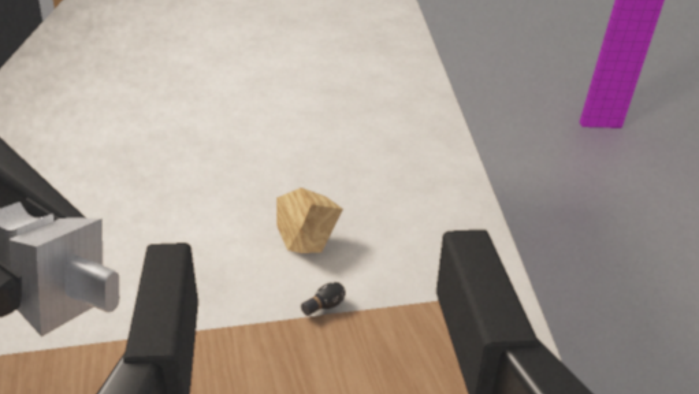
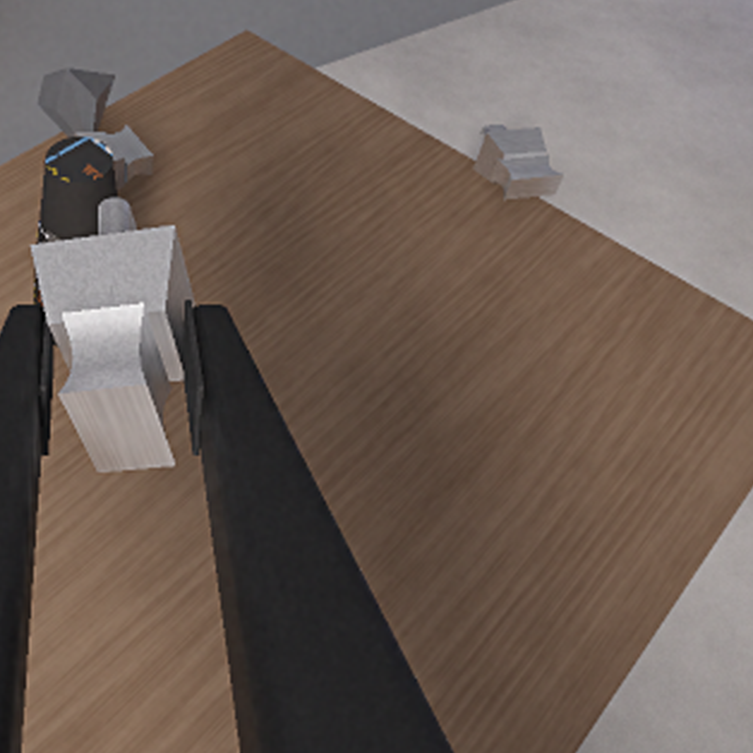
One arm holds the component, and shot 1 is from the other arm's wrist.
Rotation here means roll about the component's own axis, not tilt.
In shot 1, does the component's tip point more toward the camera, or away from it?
Toward
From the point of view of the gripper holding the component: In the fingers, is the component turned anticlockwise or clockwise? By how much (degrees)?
13° anticlockwise
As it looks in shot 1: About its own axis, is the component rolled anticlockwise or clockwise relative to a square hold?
Clockwise
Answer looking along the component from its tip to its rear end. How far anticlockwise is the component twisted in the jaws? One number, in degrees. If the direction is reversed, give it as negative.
-13
